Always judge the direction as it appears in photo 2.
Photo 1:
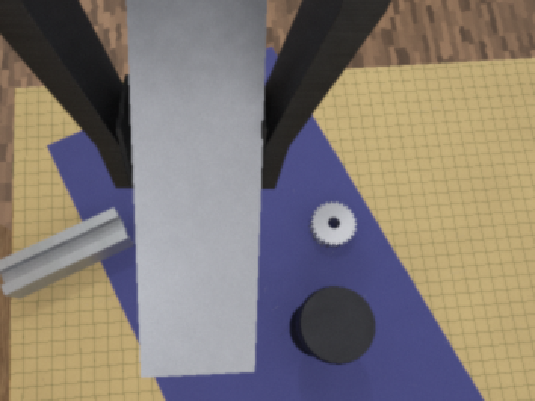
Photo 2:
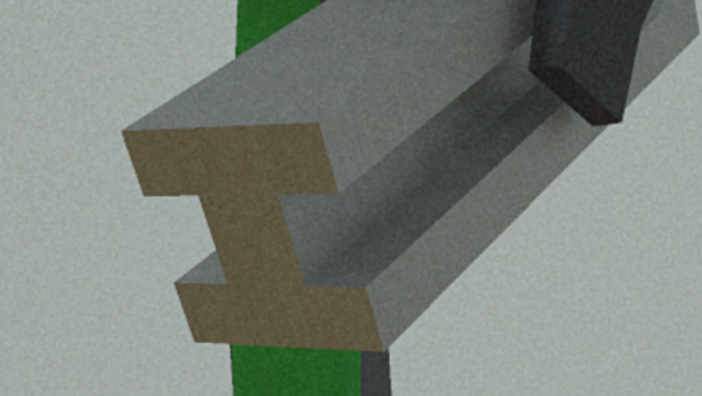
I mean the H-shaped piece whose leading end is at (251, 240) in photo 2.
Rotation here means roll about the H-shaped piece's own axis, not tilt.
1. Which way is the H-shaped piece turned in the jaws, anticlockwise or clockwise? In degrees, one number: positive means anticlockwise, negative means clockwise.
-6
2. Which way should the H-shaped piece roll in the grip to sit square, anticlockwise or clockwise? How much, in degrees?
anticlockwise, 6 degrees
